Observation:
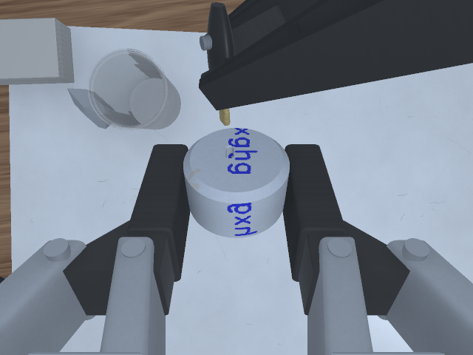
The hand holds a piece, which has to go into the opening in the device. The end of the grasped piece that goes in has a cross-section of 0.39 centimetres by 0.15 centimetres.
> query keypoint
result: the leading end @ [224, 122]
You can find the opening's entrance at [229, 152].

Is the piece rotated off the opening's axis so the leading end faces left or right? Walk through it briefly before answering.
Leading end at [224, 122]
20 mm back along its center line: [220, 39]
If it were straight, that would be at [222, 44]
The difference has a component of 2.6 px left
At about 4.79 px/mm, that's 2.6 / 4.79 = 0.5 mm
Its rear end leans asin(0.5 / 20) = 1° that way, so its leading end points right
=> right
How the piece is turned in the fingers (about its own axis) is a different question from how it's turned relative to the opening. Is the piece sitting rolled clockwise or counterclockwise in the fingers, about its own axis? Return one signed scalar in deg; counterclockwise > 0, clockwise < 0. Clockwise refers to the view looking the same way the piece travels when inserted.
26
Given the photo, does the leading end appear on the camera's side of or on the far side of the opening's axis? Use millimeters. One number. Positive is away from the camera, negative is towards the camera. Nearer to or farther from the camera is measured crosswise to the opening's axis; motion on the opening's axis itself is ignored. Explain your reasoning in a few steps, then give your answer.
Leading end at [224, 122], opening at [229, 152]
Gap along the axis ≈ 7.7 mm
Pushed straight in, it lands at [225, 146]
Its miss has a component of 6.1 px away from the camera
Scale that way ≈ 2.57 px/mm
Offset = 6.1 / 2.57 = 2.4 mm
=> 2.4
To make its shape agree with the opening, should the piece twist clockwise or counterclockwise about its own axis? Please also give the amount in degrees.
clockwise, 25°
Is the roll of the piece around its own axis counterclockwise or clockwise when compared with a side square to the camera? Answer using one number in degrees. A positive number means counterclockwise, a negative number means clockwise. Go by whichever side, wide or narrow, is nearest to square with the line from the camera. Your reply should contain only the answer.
22
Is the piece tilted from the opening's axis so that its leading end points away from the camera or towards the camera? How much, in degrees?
towards, 7°
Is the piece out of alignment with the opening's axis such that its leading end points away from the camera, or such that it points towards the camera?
towards
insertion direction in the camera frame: [0.00, 0.69, 0.73]
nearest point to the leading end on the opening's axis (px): [229, 128]
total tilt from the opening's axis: 8°
